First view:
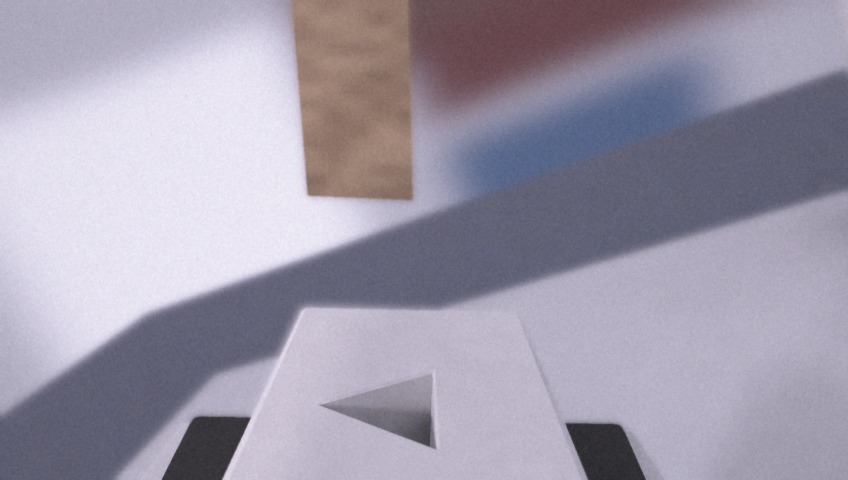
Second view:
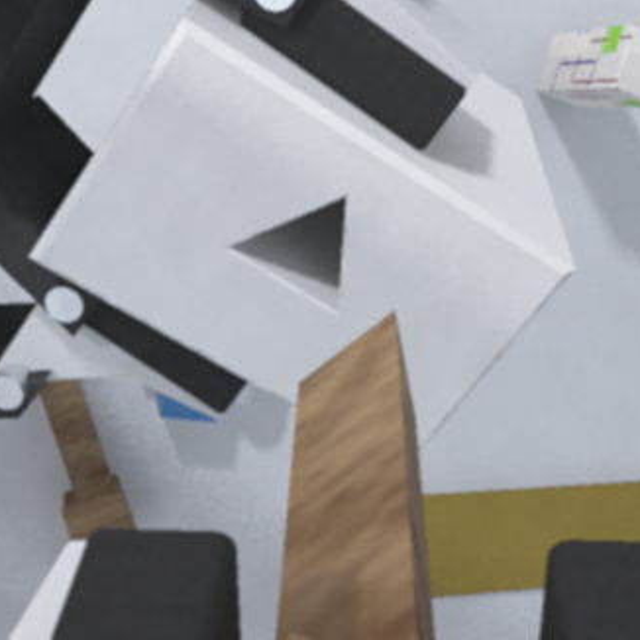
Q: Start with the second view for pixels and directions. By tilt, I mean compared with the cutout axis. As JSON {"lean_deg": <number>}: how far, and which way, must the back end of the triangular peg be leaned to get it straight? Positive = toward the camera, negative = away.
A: {"lean_deg": -2}

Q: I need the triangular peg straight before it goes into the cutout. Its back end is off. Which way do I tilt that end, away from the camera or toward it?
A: Away from the camera.

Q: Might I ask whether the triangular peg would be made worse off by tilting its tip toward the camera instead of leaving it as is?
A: No

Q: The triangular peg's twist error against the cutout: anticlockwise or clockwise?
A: The twist error is anticlockwise.

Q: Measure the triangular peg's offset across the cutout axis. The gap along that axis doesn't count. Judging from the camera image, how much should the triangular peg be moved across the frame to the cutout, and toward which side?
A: 8 mm toward the left

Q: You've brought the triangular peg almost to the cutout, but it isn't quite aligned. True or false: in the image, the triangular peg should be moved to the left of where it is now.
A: True

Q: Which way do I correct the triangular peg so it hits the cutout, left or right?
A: left
